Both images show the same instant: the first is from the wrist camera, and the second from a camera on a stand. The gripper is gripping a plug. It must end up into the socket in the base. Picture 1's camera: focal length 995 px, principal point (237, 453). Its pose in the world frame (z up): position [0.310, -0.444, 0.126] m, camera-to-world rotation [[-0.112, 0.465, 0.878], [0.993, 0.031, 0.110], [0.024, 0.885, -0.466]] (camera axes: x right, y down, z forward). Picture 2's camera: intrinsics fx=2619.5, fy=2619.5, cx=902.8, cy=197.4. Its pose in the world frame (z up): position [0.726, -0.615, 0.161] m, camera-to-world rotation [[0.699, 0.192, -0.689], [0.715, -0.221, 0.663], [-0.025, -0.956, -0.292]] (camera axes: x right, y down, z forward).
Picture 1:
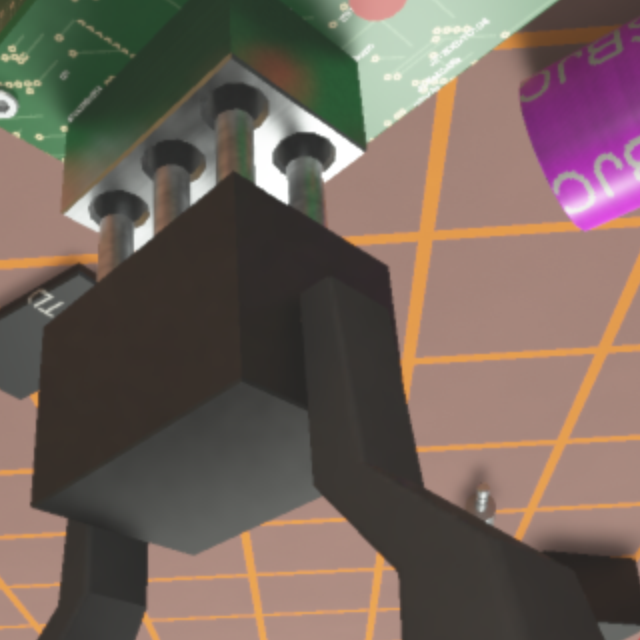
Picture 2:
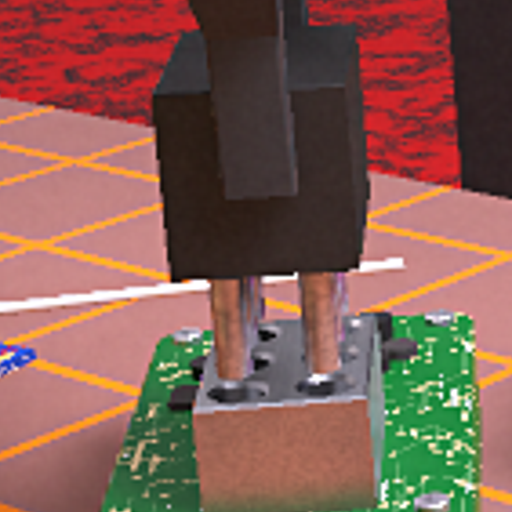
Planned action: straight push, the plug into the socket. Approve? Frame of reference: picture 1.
Yes. It's lined up and straight, so push it straight in.
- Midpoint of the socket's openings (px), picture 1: (208, 184)
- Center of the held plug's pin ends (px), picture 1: (207, 198)
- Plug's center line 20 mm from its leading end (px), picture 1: (210, 323)
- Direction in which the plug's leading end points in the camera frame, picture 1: [-0.03, -0.89, 0.46]
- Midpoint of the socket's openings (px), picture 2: (288, 358)
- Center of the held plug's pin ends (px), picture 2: (285, 341)
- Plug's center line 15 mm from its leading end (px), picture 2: (276, 241)
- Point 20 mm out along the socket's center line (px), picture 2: (275, 225)
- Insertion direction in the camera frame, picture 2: [0.03, 0.96, 0.29]
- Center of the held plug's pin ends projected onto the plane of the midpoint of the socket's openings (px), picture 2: (287, 358)
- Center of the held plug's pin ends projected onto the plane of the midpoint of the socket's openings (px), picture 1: (207, 184)
